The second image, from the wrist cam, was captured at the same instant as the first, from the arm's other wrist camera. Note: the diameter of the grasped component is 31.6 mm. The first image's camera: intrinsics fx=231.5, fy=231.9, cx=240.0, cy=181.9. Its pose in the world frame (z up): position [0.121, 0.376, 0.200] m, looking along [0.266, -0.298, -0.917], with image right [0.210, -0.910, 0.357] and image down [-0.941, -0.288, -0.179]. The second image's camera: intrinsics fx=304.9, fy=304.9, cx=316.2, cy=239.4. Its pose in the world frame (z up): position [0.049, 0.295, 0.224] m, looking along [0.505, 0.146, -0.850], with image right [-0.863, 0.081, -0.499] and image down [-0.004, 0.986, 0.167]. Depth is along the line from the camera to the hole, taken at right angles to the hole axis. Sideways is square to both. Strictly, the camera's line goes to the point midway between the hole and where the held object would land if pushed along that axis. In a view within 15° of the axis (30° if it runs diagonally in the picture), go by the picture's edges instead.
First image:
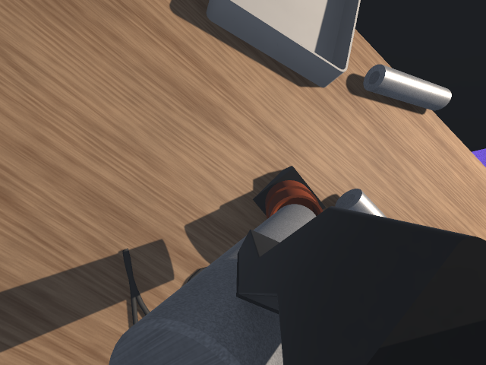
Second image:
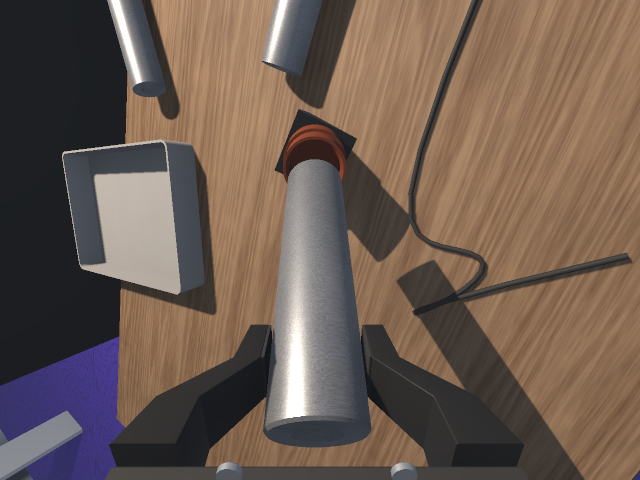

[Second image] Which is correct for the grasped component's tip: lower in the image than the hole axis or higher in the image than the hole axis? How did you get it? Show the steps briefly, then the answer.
Leading end at (314, 183), hole at (314, 169)
Gap along the axis ≈ 16.4 mm
Pushed straight in, it lands at (314, 176)
Its miss has a component of 6.6 px down in the image
Scale that way ≈ 1.56 px/mm
Offset = 6.6 / 1.56 = 4.2 mm
=> Lower
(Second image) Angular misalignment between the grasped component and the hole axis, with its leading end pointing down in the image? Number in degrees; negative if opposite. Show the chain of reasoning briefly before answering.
Leading end at (314, 183)
50 mm back along its center line: (315, 243)
If it were straight, that would be at (314, 214)
The difference has a component of 31.2 px down in the image
At about 1.99 px/mm, that's 31.2 / 1.99 = 15.7 mm
Its tail end leans asin(15.7 / 50) = 18° that way, so its leading end points up in the image
=> -18
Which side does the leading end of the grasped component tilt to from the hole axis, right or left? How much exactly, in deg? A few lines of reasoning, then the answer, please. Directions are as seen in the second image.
Leading end at (314, 183)
50 mm back along its center line: (315, 243)
If it were straight, that would be at (314, 214)
The difference has a component of 1.0 px right
At about 2.18 px/mm, that's 1.0 / 2.18 = 0.5 mm
Its tail end leans asin(0.5 / 50) = 1° that way, so its leading end points left
=> Left, 1°
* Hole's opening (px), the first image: (297, 221)
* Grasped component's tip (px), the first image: (295, 227)
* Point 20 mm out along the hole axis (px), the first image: (301, 232)
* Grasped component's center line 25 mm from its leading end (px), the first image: (289, 237)
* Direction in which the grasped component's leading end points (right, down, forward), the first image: [0.36, -0.05, 0.93]
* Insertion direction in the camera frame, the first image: [0.08, -0.19, 0.98]
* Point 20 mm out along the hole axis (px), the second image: (314, 177)
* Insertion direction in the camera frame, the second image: [0.00, -0.44, 0.90]
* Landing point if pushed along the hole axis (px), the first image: (291, 219)
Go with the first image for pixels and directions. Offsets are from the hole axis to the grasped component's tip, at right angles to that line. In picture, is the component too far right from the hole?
No
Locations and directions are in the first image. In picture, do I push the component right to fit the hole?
Yes
